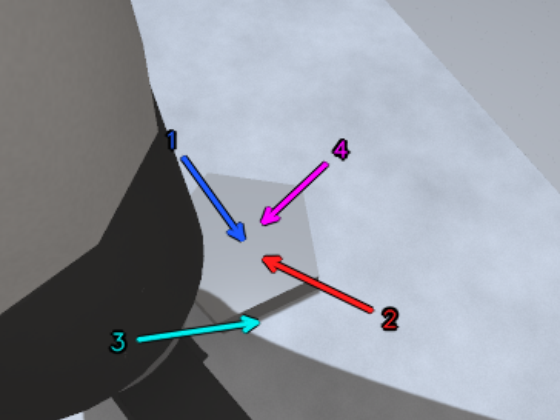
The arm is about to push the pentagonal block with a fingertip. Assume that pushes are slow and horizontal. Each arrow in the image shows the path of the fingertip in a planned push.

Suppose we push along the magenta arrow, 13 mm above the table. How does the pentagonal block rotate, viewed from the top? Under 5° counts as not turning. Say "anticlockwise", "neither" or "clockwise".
neither
